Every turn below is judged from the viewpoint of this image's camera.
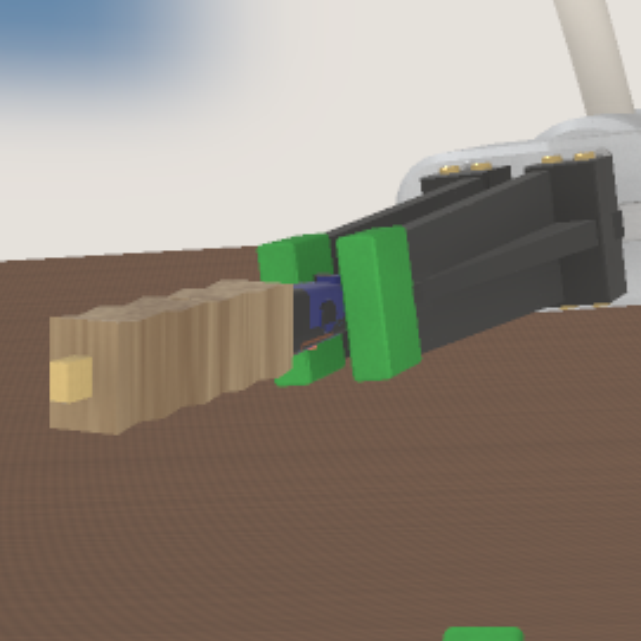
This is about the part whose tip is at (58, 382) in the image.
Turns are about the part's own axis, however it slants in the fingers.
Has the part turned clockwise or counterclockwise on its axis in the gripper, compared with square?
Clockwise
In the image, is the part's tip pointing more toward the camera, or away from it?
Toward
